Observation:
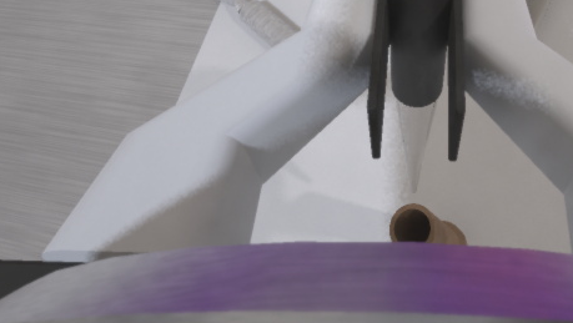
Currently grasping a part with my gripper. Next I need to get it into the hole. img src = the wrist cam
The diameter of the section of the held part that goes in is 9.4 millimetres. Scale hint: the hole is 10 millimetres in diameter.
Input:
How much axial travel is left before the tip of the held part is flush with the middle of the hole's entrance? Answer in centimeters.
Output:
Unclear from nearly end-on: probably 0.00 to 1.30 cm. A side view would help.
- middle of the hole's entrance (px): (412, 228)
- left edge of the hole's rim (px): (394, 228)

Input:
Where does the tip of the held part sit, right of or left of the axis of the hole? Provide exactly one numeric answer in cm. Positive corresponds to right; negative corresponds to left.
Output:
0.03

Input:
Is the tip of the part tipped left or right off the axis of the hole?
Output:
left

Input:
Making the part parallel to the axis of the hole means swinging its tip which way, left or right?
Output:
right
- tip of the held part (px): (413, 190)
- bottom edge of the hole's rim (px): (411, 248)
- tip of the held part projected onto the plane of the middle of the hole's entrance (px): (413, 190)

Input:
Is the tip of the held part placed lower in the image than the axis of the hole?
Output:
no
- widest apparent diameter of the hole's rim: 40 px
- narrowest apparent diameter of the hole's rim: 36 px

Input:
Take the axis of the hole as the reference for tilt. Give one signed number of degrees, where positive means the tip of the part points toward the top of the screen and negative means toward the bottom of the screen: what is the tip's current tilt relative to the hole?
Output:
-12
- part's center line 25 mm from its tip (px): (414, 150)
